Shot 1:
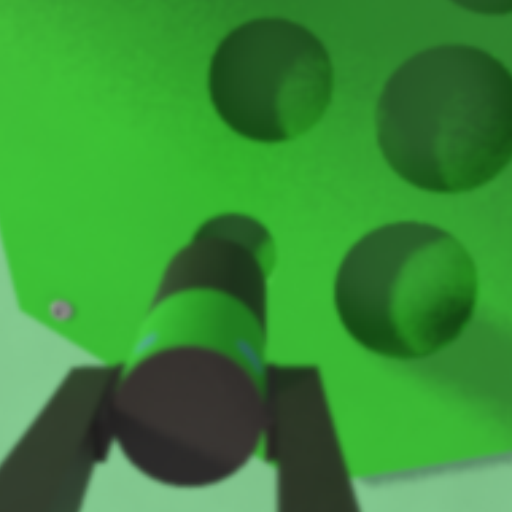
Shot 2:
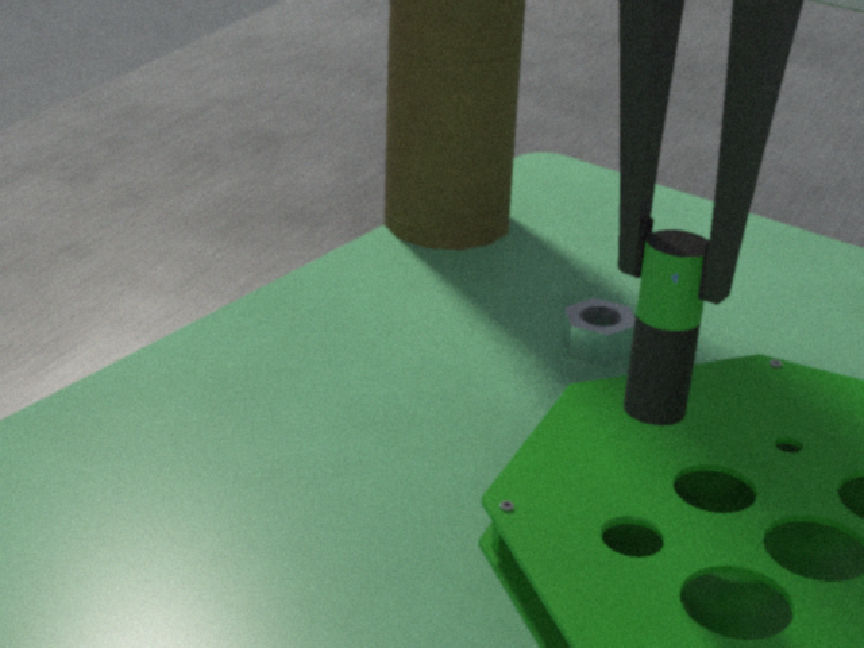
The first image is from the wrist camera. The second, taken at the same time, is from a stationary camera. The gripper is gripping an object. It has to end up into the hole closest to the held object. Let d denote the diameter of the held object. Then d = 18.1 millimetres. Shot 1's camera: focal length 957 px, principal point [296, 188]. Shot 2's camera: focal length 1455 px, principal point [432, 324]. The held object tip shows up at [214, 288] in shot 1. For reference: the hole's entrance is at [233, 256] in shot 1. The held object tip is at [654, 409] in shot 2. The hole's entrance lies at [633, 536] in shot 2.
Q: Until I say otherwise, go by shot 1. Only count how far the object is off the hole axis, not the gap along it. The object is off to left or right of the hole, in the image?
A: Left
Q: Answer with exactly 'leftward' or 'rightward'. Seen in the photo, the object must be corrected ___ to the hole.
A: rightward
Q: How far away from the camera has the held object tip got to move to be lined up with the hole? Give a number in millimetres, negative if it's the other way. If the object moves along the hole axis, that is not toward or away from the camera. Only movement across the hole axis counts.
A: 6.3
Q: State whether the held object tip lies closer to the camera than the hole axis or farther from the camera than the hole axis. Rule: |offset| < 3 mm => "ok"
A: Closer
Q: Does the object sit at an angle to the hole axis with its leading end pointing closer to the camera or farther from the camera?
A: Farther
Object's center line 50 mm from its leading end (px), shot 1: [190, 409]
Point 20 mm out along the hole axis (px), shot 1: [229, 286]
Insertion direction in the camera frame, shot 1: [-0.02, -0.22, 0.97]
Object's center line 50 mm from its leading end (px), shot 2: [678, 251]
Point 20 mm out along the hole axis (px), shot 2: [640, 481]
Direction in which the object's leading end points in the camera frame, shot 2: [-0.06, 0.88, 0.46]
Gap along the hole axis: 40.9 mm
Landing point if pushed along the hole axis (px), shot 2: [639, 523]
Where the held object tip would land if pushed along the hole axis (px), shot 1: [226, 226]
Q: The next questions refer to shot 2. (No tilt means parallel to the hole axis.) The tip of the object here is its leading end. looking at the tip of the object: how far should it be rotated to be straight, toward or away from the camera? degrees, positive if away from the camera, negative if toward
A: +2°
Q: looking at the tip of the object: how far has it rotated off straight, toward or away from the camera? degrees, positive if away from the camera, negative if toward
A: -2°
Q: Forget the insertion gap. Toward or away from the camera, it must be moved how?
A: Toward the camera
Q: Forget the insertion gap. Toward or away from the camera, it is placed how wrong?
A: Too far away from the camera
